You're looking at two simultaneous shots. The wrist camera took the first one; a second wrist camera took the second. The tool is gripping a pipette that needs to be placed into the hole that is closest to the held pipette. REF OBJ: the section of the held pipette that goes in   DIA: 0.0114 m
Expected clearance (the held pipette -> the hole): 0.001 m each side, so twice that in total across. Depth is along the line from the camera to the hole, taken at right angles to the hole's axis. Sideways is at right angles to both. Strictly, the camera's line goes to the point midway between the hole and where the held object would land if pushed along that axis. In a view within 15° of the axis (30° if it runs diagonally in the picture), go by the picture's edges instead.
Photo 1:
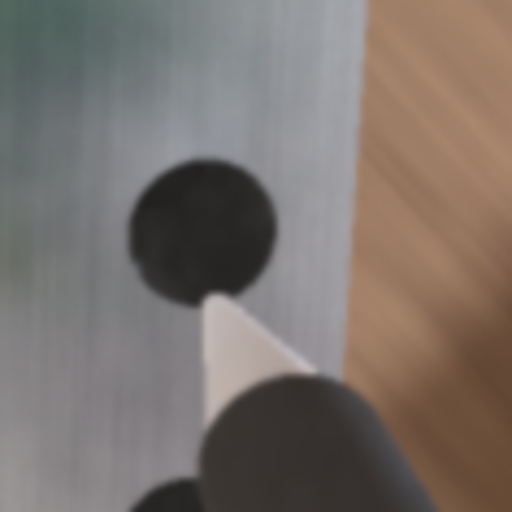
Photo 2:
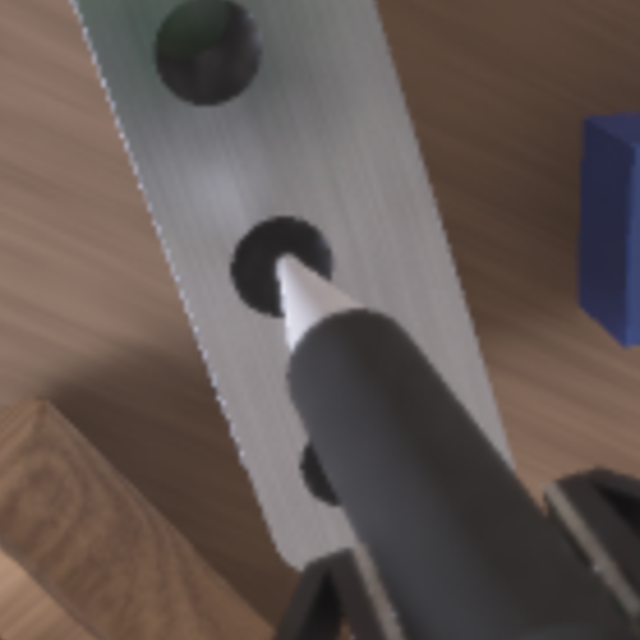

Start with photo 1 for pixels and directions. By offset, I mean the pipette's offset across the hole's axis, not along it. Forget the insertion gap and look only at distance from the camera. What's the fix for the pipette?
Move it toward the camera.

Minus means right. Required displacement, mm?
-2.1 mm

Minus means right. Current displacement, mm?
2.1 mm

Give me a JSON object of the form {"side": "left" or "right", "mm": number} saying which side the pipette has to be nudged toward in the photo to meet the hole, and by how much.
{"side": "right", "mm": 2.1}
